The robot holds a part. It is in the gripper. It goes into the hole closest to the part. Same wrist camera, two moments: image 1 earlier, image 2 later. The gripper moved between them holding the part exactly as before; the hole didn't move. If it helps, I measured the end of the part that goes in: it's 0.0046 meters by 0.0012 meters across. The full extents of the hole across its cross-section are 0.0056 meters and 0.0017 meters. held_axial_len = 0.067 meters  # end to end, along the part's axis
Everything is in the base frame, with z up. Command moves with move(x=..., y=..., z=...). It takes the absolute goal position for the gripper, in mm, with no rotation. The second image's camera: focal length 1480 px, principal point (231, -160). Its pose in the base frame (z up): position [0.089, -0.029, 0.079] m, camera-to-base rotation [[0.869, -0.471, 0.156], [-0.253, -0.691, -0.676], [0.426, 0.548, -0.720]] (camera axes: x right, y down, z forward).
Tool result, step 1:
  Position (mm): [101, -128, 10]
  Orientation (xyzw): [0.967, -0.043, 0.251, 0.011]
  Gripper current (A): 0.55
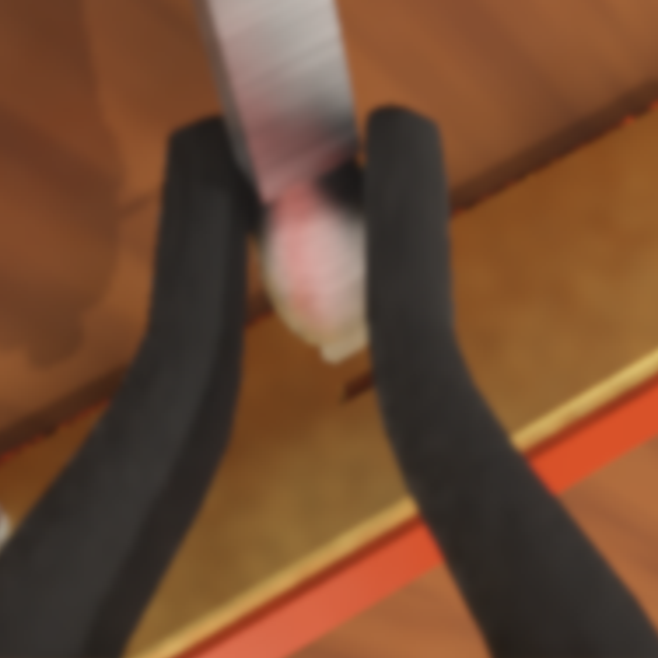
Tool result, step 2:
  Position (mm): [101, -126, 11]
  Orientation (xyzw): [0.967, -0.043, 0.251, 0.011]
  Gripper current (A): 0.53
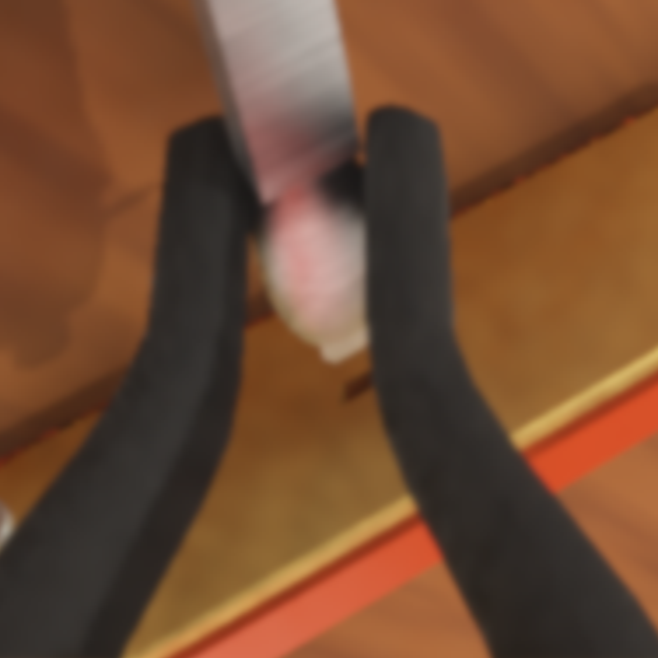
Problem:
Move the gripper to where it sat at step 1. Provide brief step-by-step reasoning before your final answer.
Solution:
Now at [101, -126, 11]
Move by [0, -2, -1]
x: 101 + 0 = 101
y: -126 - 2 = -128
z: 11 - 1 = 10
=> move(x=101, y=-128, z=10)
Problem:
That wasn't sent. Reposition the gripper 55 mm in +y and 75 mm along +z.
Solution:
move(x=101, y=-71, z=86)
